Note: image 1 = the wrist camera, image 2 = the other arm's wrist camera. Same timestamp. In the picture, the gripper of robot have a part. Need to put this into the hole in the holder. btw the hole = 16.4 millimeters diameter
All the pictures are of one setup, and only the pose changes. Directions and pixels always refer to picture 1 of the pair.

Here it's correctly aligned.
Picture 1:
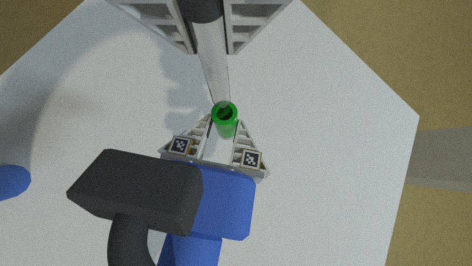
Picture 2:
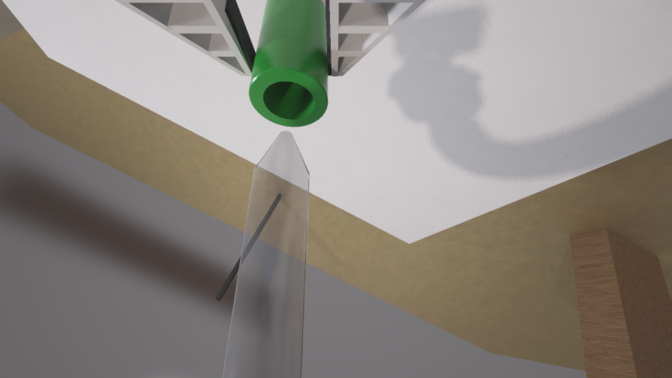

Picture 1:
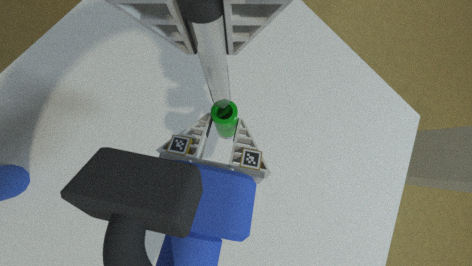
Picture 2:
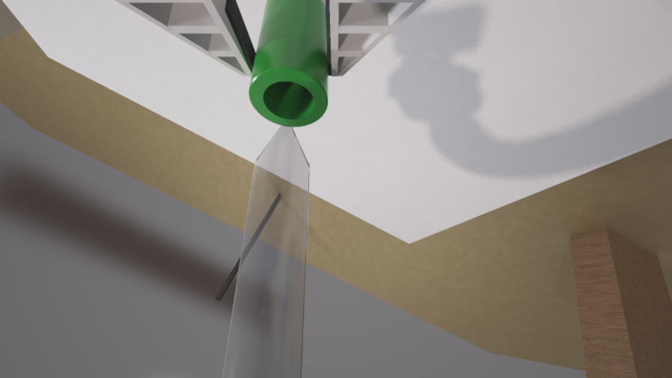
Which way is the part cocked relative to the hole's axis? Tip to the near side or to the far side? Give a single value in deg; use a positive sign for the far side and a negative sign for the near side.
0.0
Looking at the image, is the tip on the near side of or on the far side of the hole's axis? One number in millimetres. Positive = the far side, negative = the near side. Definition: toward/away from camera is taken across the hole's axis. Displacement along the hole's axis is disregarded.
-0.1
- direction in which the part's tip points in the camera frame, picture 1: [0.02, 0.30, 0.95]

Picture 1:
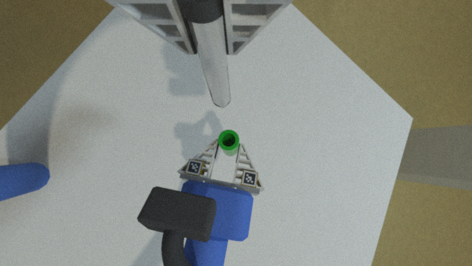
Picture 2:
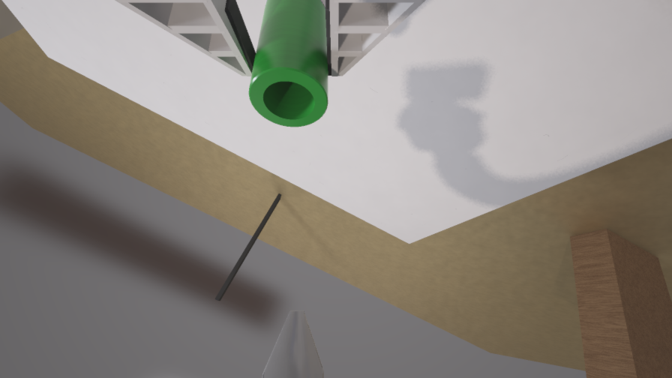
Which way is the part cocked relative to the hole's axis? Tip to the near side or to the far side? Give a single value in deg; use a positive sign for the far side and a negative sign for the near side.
-1.9
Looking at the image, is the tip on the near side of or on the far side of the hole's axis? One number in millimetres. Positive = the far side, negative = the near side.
15.3
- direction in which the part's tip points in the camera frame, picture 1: [0.02, 0.30, 0.95]

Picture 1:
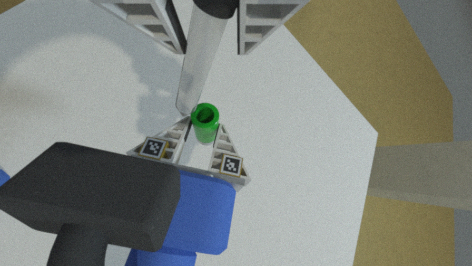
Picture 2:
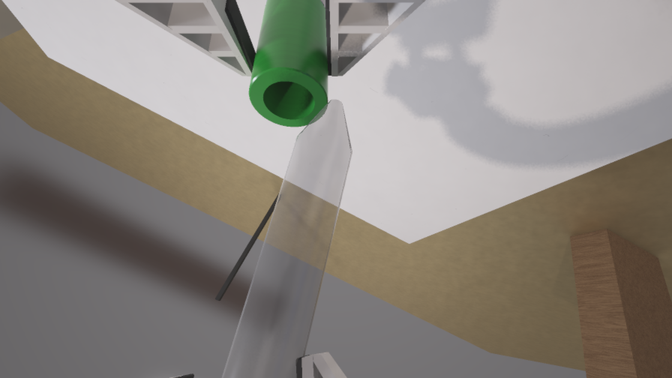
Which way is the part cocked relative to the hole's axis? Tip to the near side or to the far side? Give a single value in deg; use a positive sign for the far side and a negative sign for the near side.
-2.4
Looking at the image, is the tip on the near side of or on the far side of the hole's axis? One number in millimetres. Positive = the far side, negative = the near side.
-1.1
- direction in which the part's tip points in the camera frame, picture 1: [-0.38, 0.43, 0.82]

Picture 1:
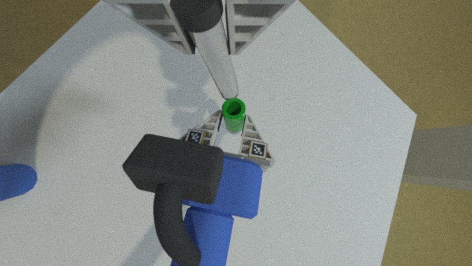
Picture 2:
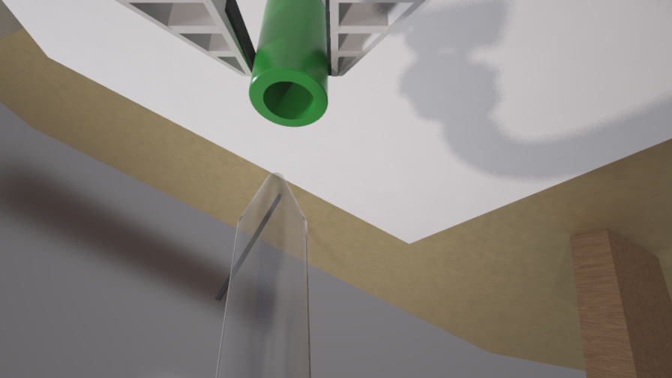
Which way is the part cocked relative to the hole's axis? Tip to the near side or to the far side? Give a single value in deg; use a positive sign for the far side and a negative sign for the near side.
6.3
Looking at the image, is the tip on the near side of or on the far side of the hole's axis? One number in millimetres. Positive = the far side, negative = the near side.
-4.4
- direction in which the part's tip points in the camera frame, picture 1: [0.12, 0.18, 0.98]
